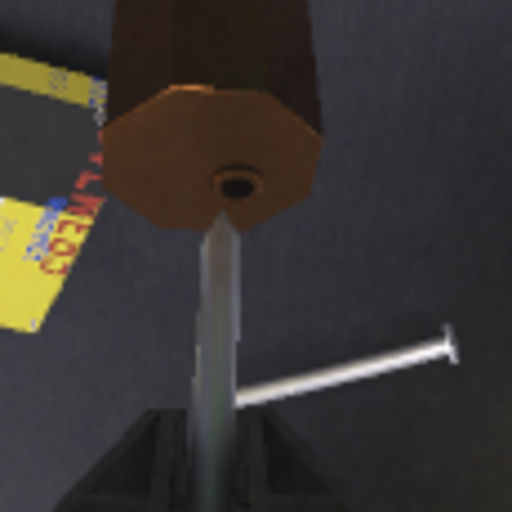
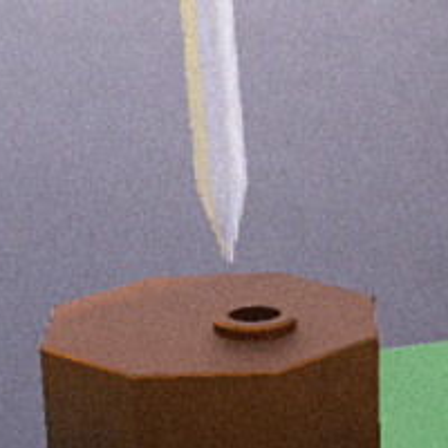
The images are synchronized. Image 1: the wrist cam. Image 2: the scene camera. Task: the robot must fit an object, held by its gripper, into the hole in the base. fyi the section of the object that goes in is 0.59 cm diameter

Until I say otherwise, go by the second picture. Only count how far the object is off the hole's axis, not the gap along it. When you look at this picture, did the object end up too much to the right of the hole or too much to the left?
left
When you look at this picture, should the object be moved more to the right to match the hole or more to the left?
right
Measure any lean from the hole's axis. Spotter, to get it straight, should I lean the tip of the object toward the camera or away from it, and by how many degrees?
Away from the camera, 17.4°
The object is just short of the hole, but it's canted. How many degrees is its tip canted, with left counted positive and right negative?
-2.7°
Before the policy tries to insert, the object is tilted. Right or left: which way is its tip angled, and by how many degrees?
Right, 2.7 degrees
